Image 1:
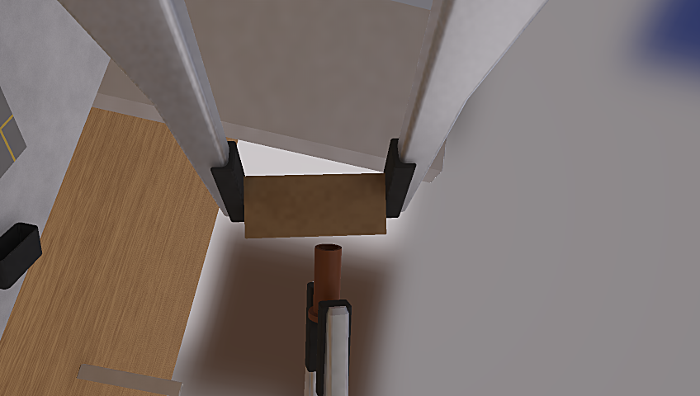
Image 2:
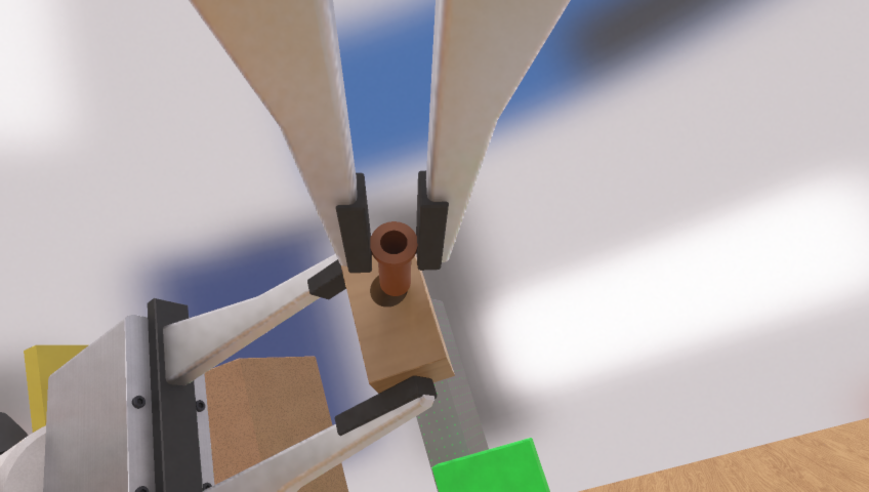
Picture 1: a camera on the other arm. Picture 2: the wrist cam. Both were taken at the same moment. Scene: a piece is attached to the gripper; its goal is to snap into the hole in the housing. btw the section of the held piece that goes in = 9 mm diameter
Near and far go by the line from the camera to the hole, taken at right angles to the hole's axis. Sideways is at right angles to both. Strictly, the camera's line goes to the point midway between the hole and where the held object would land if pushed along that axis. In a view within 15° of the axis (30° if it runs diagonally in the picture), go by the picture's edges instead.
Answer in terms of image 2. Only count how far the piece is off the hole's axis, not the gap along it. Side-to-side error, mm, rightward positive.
2.6 mm

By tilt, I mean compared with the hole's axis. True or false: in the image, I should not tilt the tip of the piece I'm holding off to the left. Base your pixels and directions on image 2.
True

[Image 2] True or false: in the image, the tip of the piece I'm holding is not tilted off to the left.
False
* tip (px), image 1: (328, 247)
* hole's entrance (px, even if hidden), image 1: (330, 234)
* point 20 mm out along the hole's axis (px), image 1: (331, 295)
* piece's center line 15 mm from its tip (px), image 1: (326, 290)
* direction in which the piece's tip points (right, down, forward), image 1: [0.04, -0.99, -0.16]
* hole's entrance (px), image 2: (388, 288)
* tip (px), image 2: (395, 281)
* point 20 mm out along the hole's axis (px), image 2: (372, 259)
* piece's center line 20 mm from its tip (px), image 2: (394, 250)
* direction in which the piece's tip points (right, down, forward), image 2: [-0.03, 0.46, 0.89]
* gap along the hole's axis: 0.44 cm
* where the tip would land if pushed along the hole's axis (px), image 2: (398, 287)
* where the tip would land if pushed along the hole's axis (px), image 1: (327, 233)

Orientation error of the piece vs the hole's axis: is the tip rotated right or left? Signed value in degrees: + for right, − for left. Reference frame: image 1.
3.2

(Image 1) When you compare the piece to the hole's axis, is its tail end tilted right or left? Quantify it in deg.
left, 3.2 deg
